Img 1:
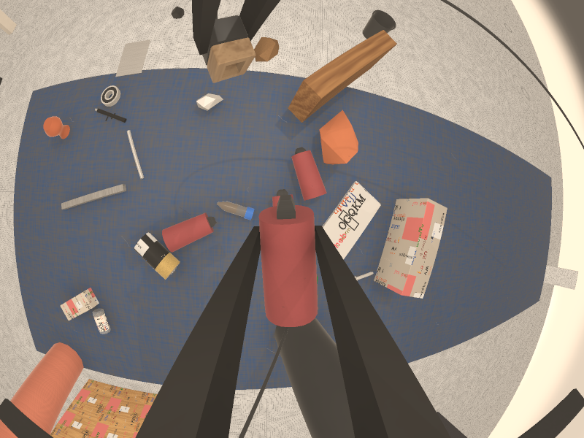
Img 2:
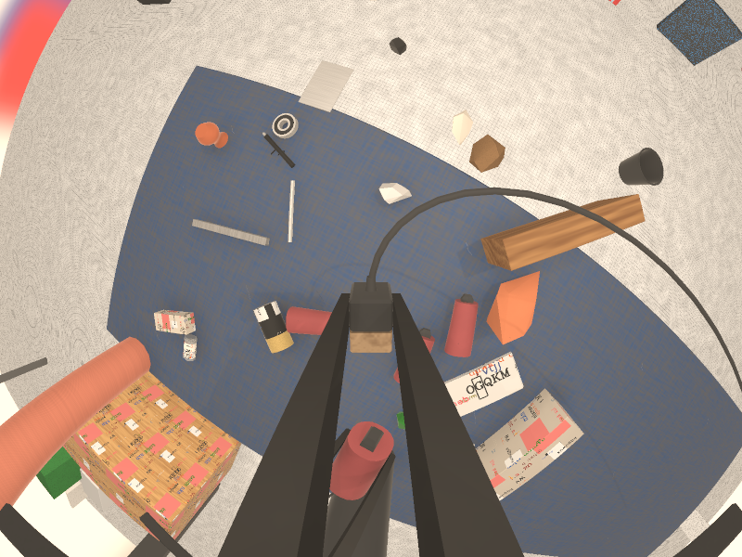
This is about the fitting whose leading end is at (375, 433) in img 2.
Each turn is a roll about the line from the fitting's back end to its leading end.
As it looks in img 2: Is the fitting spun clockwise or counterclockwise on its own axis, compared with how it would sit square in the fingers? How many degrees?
0°
